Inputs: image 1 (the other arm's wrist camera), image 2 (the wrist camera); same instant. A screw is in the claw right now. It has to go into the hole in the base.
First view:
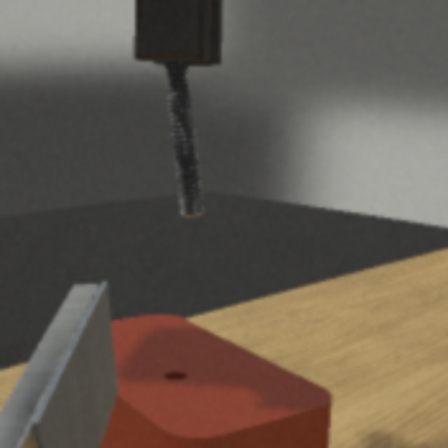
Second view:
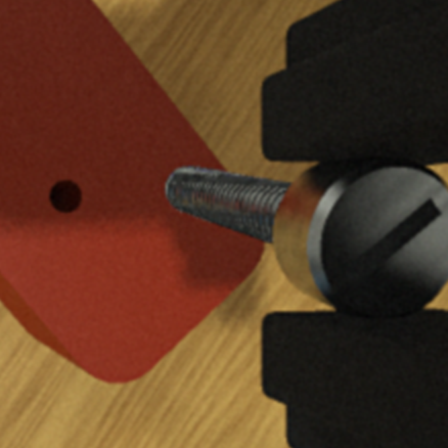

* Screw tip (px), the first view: (193, 213)
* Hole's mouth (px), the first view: (175, 376)
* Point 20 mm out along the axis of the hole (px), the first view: (175, 301)
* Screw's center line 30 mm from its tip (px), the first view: (178, 90)
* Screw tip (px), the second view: (186, 188)
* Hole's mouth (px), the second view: (65, 196)
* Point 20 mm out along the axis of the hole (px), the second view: (98, 189)
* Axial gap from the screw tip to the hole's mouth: 42 mm
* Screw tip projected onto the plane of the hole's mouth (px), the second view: (90, 203)
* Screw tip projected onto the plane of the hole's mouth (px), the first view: (192, 379)
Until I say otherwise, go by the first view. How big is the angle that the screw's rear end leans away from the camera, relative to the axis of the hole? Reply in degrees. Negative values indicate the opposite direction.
-7
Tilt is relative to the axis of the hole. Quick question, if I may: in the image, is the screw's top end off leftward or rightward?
It is off 7° leftward.
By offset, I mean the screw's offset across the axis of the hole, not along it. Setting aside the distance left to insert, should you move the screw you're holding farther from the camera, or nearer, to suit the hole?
Farther
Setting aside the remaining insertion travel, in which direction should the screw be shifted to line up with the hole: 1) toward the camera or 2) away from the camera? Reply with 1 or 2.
2
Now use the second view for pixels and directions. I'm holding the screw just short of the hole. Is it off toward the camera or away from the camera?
It's off away from the camera.
